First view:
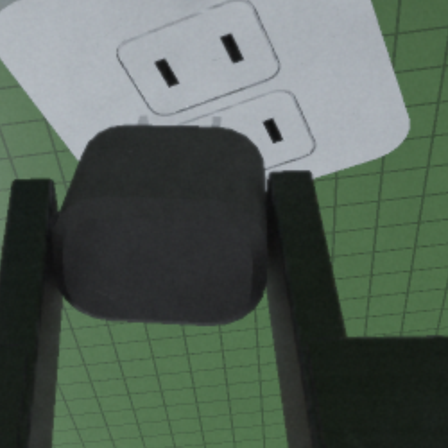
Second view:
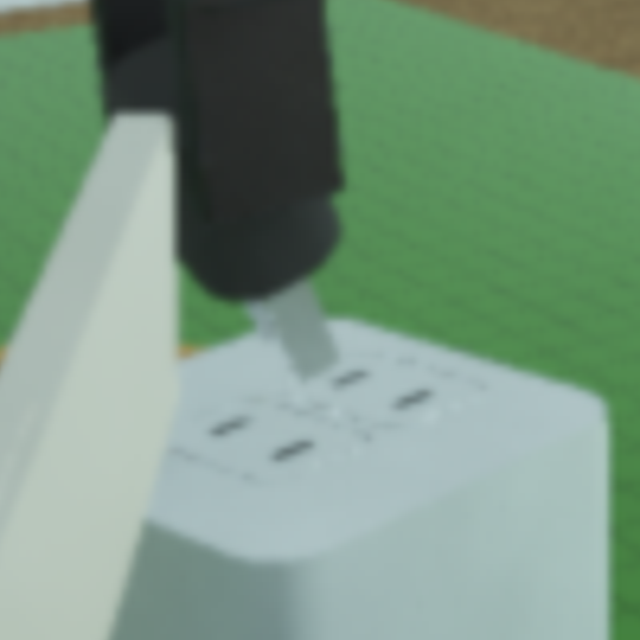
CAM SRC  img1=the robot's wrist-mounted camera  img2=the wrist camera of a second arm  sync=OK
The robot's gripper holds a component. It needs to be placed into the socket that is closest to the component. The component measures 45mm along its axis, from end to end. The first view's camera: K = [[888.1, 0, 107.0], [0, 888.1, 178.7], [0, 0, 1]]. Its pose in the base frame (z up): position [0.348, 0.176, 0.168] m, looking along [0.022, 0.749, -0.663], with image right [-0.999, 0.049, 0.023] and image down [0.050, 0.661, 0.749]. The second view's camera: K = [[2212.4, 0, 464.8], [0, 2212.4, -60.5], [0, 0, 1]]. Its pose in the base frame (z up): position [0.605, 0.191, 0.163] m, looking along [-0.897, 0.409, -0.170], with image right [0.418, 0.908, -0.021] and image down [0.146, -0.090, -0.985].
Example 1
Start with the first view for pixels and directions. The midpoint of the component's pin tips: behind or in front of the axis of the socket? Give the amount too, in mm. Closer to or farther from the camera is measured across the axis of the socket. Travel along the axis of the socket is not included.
Behind, 4.3 mm

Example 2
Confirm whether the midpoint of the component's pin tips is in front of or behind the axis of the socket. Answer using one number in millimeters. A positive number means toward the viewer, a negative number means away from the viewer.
-4.3

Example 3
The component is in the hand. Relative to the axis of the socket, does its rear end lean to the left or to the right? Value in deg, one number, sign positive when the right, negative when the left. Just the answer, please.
-6

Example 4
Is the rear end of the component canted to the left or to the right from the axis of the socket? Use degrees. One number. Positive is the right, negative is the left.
-6

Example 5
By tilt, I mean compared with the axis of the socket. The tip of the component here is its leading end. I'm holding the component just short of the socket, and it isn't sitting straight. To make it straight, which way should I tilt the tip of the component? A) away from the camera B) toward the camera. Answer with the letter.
B

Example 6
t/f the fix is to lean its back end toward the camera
false

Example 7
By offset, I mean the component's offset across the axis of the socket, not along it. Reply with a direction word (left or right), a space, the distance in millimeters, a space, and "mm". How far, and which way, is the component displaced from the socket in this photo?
left 4.8 mm

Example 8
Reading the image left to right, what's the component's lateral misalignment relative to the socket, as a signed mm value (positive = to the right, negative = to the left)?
-4.8 mm

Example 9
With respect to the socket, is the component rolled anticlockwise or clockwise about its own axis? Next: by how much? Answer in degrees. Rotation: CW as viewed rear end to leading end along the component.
Clockwise, 22°

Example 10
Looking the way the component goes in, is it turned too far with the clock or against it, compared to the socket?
With it
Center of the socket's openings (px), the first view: (199, 61)
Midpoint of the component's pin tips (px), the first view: (180, 131)
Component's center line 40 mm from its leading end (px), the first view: (159, 250)
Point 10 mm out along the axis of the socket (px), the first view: (204, 98)
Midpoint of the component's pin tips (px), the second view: (301, 351)
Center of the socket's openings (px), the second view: (260, 438)
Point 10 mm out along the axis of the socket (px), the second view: (257, 368)
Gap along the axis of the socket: 13.0 mm
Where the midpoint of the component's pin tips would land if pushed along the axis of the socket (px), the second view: (304, 443)
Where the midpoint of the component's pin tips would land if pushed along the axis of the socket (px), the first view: (175, 82)

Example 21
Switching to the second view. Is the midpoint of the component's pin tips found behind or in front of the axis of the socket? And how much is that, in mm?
In front, 2.5 mm

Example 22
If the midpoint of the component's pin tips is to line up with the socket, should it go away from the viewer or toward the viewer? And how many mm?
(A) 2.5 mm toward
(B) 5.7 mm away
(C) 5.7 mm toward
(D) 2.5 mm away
D
